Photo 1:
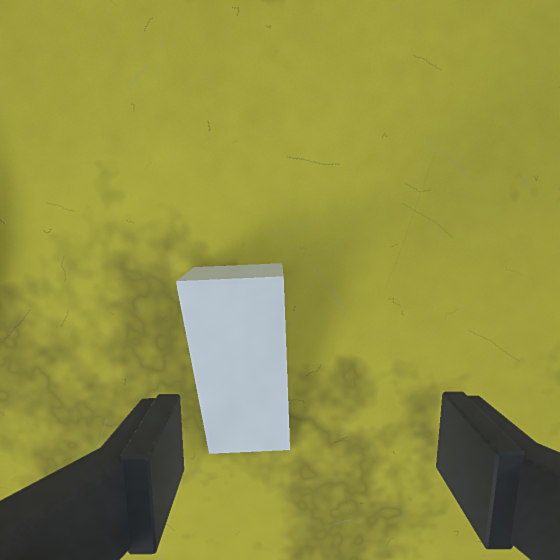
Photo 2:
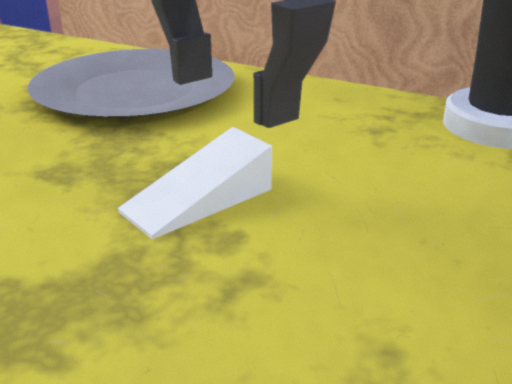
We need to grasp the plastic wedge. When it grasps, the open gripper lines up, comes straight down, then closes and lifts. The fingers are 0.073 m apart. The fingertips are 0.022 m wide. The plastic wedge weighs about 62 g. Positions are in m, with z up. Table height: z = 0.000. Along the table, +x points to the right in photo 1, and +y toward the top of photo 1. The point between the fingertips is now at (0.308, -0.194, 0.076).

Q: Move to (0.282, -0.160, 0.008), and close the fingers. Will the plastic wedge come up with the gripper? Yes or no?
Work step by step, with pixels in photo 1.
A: Open fingertips: (157, 274) and (322, 273)
Their height above the table: 0.008 m
Way in: clear.
The fingers overlap it by 0.024 m from their tips.
Width at the pads: 0.040 m
Once gripped, the pads press on it head-on.
Weight: about 62 g
Center of mass: (240, 343), 0.030 m horizontally from the middle of where it's gripped
The pads can hold that.
Answer: Yes
